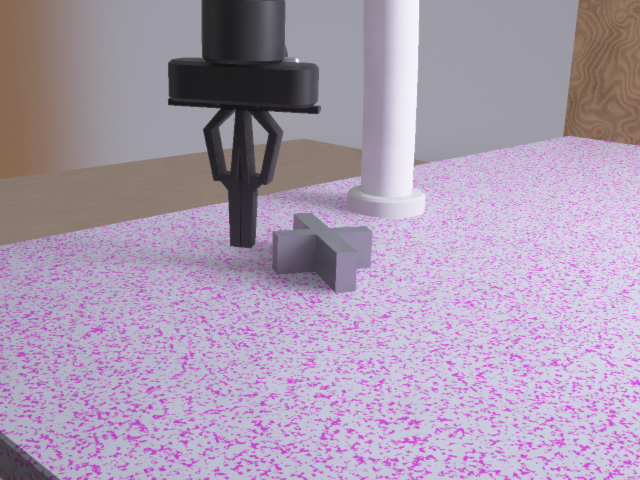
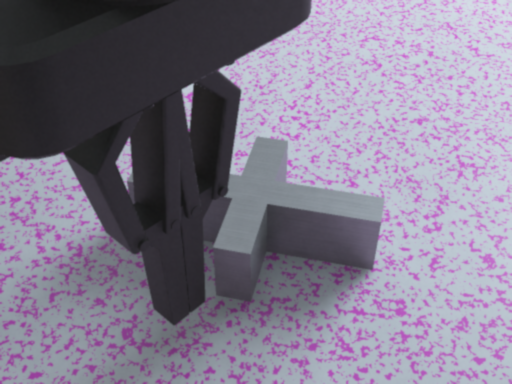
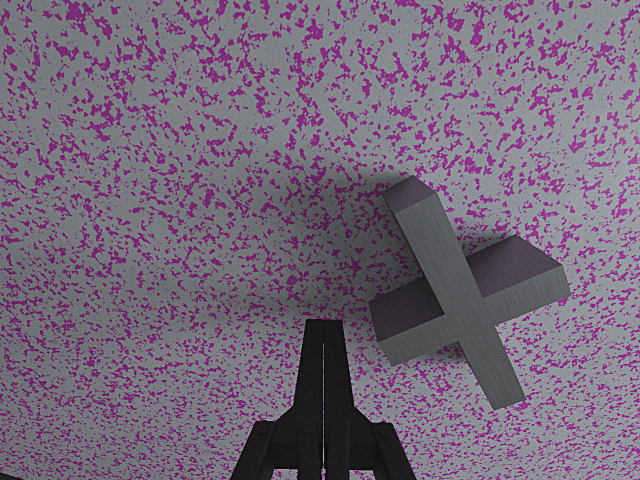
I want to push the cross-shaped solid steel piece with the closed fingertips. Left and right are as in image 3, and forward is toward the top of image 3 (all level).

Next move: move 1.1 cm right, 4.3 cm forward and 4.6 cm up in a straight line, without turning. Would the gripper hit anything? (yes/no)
no
